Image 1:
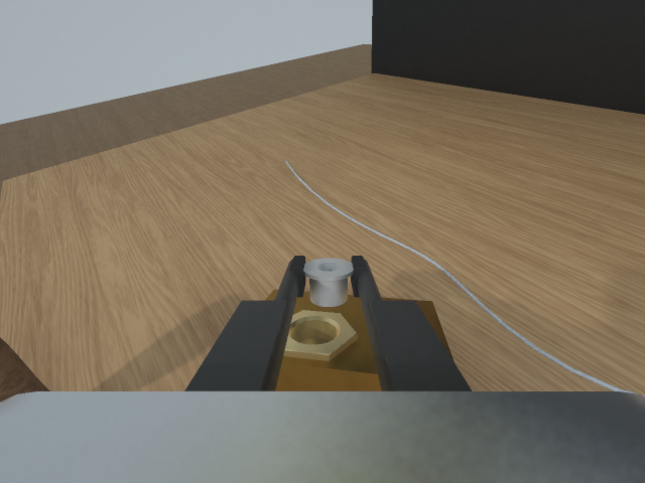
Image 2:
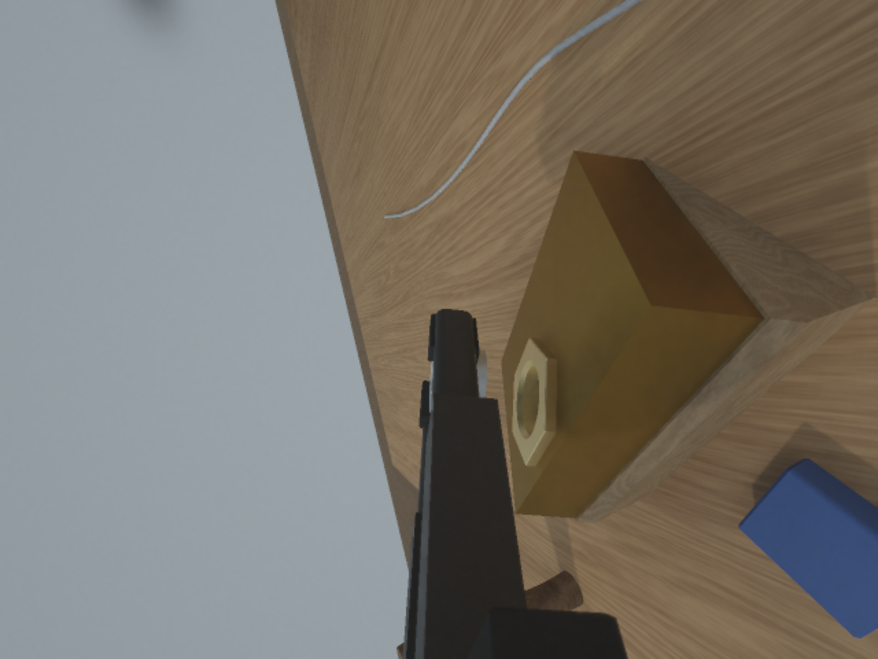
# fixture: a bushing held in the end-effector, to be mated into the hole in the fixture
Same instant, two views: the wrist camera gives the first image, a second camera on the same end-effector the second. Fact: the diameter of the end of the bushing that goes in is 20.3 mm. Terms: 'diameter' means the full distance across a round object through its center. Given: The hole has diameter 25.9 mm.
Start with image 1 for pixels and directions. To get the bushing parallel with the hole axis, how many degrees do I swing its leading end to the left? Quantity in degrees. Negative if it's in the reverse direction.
0.8
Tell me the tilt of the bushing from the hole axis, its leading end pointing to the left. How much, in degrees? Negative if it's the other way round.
-0.8
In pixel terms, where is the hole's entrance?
(314, 329)
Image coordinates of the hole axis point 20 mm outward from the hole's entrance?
(313, 296)
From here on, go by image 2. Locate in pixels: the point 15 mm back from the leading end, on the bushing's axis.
(440, 374)
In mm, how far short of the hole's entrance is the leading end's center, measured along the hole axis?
18.9 mm
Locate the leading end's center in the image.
(481, 377)
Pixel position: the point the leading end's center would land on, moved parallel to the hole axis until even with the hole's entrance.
(532, 382)
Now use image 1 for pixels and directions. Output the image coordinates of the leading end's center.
(328, 297)
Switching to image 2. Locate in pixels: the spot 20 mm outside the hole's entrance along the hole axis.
(475, 393)
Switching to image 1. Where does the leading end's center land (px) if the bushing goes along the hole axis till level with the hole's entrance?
(328, 328)
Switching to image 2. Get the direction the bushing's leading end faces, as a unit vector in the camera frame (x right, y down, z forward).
[0.99, 0.08, 0.09]
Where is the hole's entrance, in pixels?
(527, 398)
